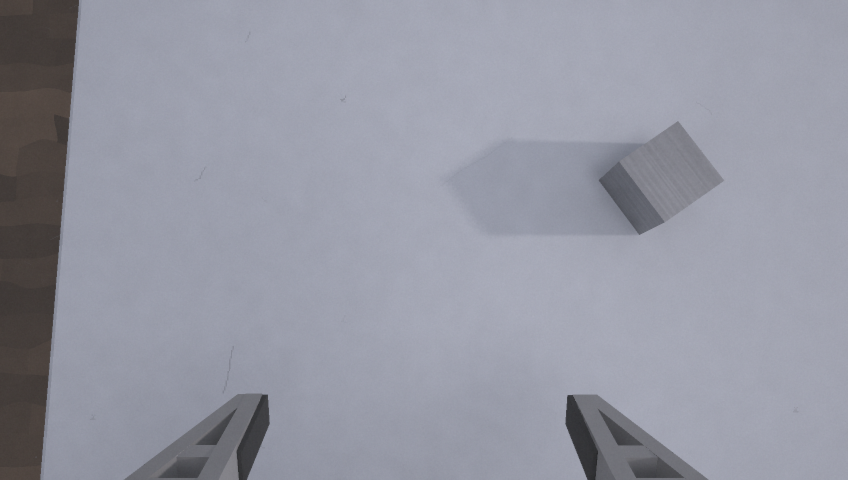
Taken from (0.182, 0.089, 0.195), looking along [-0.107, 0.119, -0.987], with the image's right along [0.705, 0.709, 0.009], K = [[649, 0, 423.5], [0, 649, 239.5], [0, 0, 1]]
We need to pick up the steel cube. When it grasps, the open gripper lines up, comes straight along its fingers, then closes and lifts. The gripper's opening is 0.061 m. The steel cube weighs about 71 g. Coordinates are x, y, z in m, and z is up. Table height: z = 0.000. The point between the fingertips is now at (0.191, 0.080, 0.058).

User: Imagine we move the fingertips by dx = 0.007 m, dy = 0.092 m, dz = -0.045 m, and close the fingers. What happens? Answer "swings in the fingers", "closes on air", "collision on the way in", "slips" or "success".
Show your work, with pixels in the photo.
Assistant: Open fingertips: (554, 180) and (764, 181)
Their height above the table: 0.012 m
Way in: clear.
The fingers overlap it by 0.011 m from their tips.
Width at the pads: 0.028 m
Once gripped, the pads press on it about 5° from head-on.
Weight: about 71 g
Center of mass: (657, 180)
The pads can hold that.
Answer: success

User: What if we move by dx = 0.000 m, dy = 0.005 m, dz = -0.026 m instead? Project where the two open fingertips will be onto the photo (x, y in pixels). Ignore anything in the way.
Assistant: (307, 384) and (555, 385)

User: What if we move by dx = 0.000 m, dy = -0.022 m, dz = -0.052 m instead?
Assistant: (254, 447) and (471, 447)

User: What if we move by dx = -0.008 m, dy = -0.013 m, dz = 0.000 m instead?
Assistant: (193, 425) and (491, 425)

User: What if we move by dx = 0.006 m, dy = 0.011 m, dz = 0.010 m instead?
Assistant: (318, 395) and (638, 396)

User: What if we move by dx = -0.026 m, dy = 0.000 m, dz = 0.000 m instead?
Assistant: (183, 317) and (475, 318)
